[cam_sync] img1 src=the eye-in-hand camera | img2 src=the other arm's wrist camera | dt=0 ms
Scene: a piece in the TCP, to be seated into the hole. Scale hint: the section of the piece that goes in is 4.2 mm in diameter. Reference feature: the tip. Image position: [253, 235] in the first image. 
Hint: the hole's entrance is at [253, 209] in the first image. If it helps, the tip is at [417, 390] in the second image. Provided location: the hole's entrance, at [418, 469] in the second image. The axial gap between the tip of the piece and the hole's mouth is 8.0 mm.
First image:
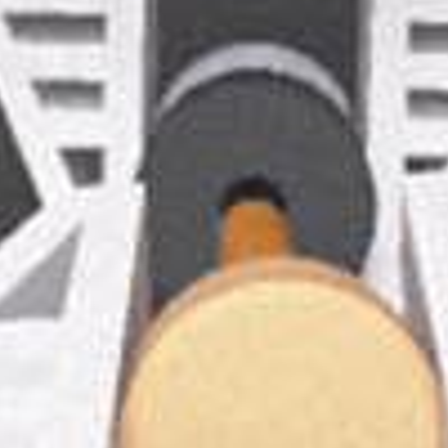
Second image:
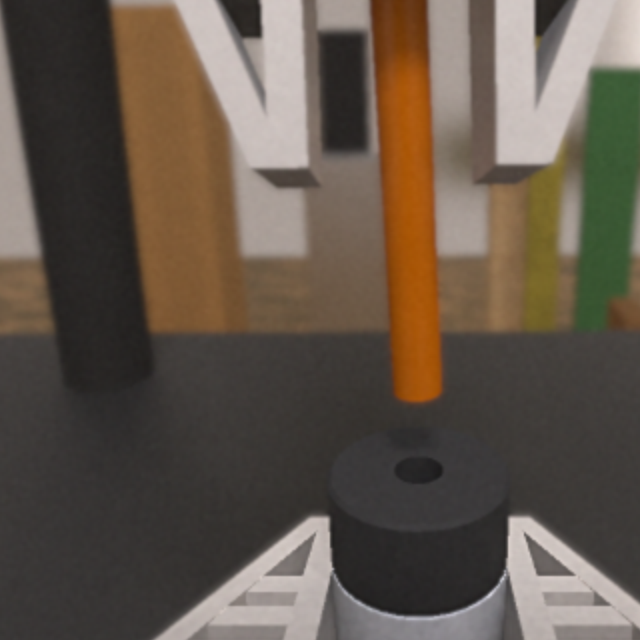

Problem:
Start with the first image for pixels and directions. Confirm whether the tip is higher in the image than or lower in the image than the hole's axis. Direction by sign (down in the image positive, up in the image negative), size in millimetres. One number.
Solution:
-0.1
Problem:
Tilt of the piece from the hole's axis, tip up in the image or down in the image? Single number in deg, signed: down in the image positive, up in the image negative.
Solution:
0
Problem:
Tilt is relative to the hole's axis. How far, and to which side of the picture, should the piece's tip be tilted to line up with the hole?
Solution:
2° to the right
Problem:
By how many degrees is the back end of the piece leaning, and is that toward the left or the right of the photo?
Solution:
2°, toward the right.
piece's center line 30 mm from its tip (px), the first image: [276, 396]
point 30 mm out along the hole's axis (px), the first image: [251, 344]
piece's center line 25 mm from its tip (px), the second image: [402, 83]
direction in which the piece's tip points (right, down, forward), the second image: [0.04, 0.93, 0.36]
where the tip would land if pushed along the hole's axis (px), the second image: [418, 470]
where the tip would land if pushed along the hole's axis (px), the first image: [254, 208]
